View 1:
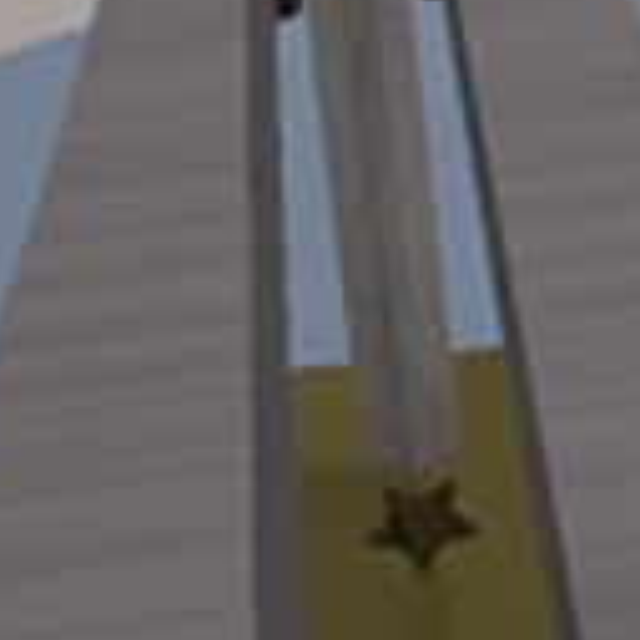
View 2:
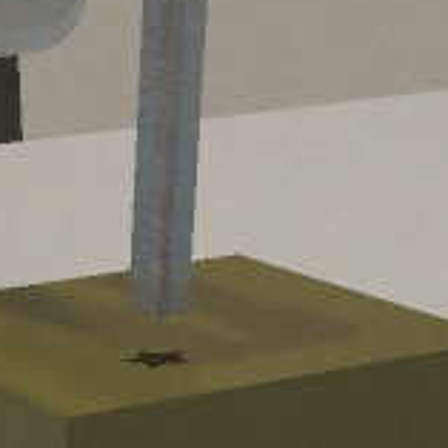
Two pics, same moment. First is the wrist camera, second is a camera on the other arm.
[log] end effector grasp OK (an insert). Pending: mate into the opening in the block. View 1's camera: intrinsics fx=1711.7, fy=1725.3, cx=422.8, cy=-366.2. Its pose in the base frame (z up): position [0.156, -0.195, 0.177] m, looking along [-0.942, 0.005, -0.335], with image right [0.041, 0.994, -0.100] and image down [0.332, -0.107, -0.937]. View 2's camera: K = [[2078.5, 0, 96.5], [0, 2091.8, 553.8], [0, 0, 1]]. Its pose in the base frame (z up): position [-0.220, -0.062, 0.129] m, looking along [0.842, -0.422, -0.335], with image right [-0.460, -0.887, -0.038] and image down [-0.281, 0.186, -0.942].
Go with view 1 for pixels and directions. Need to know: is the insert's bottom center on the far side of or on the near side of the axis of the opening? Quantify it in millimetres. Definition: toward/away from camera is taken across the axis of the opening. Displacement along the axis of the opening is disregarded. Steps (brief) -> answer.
View 1: bottom at [412, 450], opening at [421, 522]
View 2: bottom at [158, 311], opening at [157, 358]
Let g be the gap along the axis, d the offset away from view 1's camera, and s the offset to the right in view 1
s ≈ 0.1 mm
In view 1 it looks 5.6 mm out along the axis: 0.69 g + 0.73 d = 5.6
In view 2 it looks 6.8 mm out along the axis: 0.97 g - 0.21 d - 0.13 s = 6.8
Solving: g = 7.2 mm, d = 0.9 mm
So: Far side, 0.9 mm

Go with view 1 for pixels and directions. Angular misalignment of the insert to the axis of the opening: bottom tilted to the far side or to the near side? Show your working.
Bottom at [412, 450]
30 mm back along its center line: [373, 129]
If it were straight, that would be at [374, 160]
The difference has a component of 35.0 px to the far side
At about 7.41 px/mm, that's 35.0 / 7.41 = 4.7 mm
Its top leans asin(4.7 / 30) = 9° that way, so its bottom points to the near side
So: Near side

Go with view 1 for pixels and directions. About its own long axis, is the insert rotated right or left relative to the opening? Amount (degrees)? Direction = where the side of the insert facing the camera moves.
Right, 3°
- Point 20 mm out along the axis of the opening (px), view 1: [397, 339]
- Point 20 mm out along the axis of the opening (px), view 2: [153, 221]
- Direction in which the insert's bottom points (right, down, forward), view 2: [-0.04, 0.89, 0.46]
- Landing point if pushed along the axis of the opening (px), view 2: [160, 360]
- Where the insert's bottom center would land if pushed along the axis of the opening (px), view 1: [420, 514]

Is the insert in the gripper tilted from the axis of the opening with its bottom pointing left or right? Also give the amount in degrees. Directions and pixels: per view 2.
Left, 4°

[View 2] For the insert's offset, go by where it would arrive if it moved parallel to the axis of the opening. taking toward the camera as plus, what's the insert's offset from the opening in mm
+0.8 mm

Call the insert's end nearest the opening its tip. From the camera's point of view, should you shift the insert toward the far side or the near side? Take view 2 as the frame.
The far side
